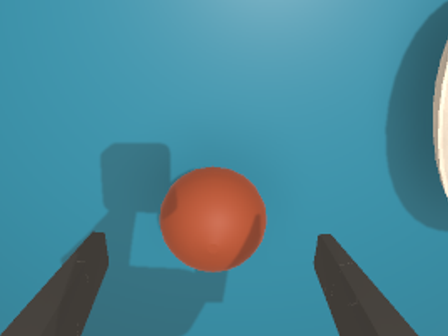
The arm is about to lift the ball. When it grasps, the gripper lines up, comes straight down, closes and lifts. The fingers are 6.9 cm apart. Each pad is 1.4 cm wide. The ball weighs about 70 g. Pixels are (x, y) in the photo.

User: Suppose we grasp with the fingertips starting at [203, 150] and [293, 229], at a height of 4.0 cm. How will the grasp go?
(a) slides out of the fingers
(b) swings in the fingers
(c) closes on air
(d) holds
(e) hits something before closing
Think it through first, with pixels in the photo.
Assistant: Way in: clear.
The fingers overlap it by 1.1 cm from their tips.
They meet a corner or a slope.
That's too steep for friction to hold.
Answer: a
